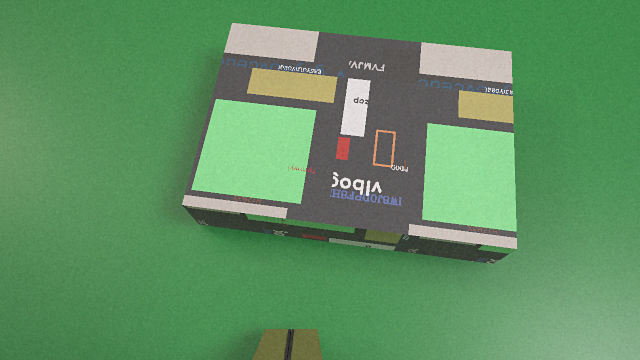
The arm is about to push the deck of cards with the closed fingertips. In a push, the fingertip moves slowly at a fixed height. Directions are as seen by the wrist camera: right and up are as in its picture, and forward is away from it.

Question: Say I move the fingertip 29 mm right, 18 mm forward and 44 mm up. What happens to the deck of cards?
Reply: It slides, and turns counterclockwise by about 15° (seen from above).
